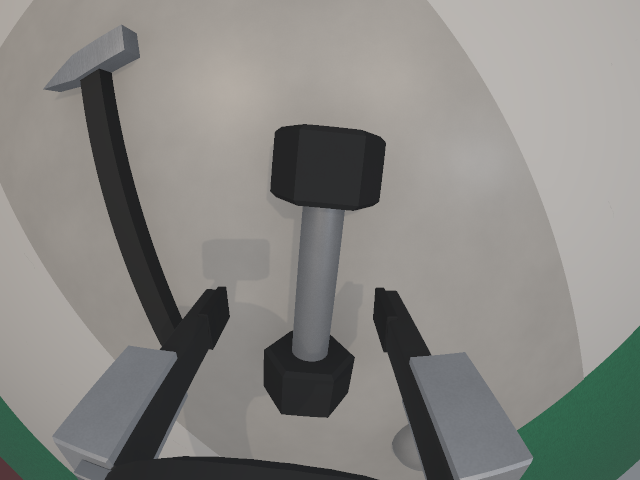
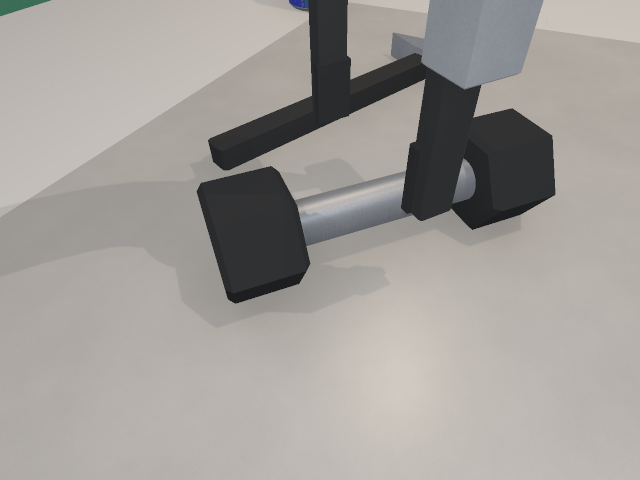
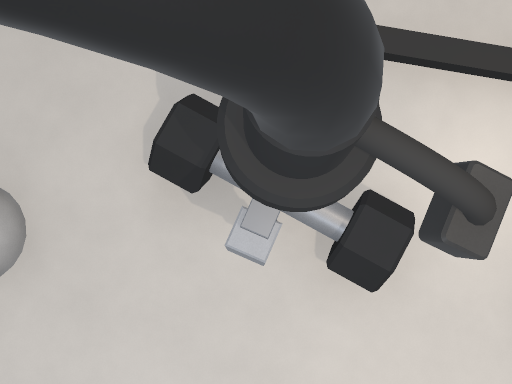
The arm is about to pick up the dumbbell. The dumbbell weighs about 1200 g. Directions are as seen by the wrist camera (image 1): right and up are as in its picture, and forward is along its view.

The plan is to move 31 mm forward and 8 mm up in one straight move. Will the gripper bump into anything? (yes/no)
no

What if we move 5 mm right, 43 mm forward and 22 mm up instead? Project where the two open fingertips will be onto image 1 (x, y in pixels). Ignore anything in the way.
(252, 257) and (371, 258)

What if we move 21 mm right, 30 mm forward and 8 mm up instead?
(273, 282) and (398, 281)

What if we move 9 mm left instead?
(212, 301) and (356, 304)

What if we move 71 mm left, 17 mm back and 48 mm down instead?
(117, 377) and (241, 396)

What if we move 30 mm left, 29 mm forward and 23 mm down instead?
(200, 325) and (319, 329)

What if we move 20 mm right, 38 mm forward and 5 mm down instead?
(273, 298) and (393, 298)

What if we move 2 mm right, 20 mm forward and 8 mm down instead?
(240, 308) and (370, 309)

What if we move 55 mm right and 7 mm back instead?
(328, 306) and (470, 301)
